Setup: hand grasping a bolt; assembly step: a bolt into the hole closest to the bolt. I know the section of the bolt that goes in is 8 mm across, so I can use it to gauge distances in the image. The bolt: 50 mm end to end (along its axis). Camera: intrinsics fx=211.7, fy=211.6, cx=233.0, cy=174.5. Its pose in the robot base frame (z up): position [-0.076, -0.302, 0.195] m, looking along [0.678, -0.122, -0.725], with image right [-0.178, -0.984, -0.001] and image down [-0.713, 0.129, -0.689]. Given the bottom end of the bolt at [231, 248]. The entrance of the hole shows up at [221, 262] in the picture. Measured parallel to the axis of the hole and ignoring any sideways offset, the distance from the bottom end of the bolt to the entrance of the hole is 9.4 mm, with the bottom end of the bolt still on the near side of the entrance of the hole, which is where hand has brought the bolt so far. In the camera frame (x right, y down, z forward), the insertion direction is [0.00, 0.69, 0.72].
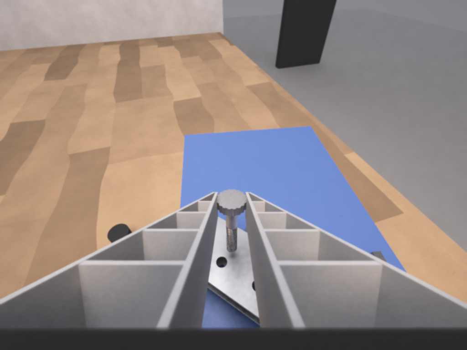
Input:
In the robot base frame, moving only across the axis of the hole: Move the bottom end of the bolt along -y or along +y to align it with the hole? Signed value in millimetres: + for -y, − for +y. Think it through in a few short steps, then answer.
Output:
Move right ≈ -8.3 mm, along [-0.10, -1.00, 0.00]
Move farther from the camera ≈ -5.9 mm, along [1.00, -0.10, 0.00]
y: -8.3 × -1.0 + -5.9 × -0.1 = 8.9 mm
So: -8.9

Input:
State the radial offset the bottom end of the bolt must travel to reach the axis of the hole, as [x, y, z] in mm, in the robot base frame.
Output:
[-5.1, 8.8, 0.0]

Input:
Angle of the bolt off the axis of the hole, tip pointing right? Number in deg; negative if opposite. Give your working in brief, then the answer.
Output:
Tip at [231, 248]
30 mm back along its center line: [231, 220]
If it were straight, that would be at [231, 228]
The difference has a component of 0.9 px right
At about 1.5 px/mm, that's 0.9 / 1.5 = 0.6 mm
Its rear end leans asin(0.6 / 30) = 1° that way, so its tip points left
So: -1

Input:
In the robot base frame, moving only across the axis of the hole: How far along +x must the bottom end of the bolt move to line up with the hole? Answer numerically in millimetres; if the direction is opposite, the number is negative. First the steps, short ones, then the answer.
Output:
Move right ≈ -8.3 mm, along [-0.10, -1.00, 0.00]
Move farther from the camera ≈ -5.9 mm, along [1.00, -0.10, 0.00]
x: -8.3 × -0.1 + -5.9 × 1.0 = -5.1 mm
So: -5.1

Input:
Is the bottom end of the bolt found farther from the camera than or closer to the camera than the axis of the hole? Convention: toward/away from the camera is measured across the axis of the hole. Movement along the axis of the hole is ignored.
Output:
Farther

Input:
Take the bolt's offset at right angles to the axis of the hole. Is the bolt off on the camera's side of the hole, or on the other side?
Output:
the other side

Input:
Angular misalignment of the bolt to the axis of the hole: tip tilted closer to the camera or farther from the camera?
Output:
Closer

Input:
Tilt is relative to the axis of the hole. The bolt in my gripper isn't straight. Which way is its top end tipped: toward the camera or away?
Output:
Away from the camera.

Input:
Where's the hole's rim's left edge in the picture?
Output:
[216, 262]

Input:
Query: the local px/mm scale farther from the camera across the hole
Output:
1.3

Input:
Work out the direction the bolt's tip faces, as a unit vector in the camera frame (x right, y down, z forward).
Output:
[0.00, 0.83, 0.56]

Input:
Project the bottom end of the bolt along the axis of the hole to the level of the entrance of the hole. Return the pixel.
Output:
[231, 253]

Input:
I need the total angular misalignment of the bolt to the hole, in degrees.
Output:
12
